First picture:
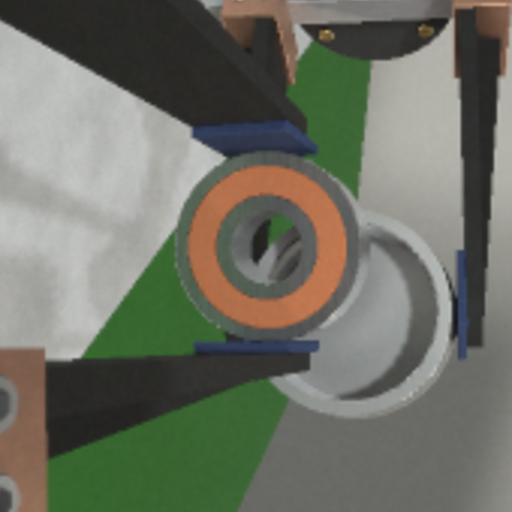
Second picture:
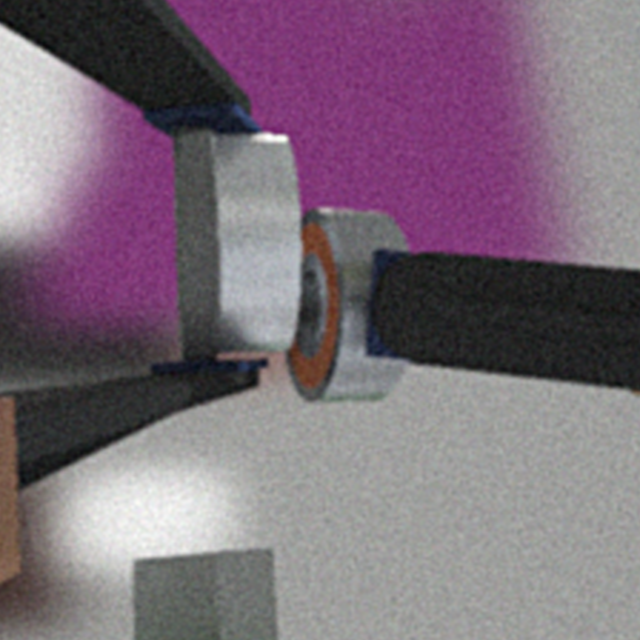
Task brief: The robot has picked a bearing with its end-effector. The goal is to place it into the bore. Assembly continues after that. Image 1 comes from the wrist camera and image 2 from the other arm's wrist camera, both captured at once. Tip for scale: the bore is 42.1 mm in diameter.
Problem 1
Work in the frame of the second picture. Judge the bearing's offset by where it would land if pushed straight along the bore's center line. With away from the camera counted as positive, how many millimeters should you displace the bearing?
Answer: 15.8 mm
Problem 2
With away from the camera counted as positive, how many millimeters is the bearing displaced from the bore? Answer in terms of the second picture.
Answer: -15.8 mm
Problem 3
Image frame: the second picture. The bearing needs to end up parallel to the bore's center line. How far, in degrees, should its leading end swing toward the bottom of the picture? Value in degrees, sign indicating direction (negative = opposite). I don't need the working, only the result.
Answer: 3
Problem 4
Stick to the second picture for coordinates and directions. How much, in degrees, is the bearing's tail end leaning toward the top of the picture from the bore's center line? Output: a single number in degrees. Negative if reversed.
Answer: -3
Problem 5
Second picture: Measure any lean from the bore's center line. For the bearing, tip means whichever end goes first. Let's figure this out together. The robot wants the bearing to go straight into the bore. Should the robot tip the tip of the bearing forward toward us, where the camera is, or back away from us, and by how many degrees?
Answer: Back away from us, 8 degrees.
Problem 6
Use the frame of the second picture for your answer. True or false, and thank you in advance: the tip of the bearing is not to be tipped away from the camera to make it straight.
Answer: False
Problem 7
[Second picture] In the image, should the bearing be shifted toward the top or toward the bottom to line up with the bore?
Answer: Toward the top
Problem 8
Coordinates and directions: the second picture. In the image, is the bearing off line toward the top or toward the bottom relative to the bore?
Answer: Toward the bottom
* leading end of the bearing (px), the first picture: (283, 249)
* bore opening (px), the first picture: (347, 311)
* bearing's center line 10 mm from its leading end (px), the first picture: (272, 248)
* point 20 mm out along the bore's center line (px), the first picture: (335, 303)
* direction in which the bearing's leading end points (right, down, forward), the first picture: [0.11, -0.08, 0.99]
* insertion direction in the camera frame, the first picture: [0.08, 0.06, 1.00]
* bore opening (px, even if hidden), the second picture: (282, 246)
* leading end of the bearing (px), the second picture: (308, 306)
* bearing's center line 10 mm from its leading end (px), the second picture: (352, 307)
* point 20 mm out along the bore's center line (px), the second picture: (365, 245)
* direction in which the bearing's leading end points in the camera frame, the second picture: [-0.94, 0.00, -0.33]
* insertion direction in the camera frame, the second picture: [-0.98, 0.03, -0.19]
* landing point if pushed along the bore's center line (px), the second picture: (294, 306)
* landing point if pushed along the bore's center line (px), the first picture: (286, 251)
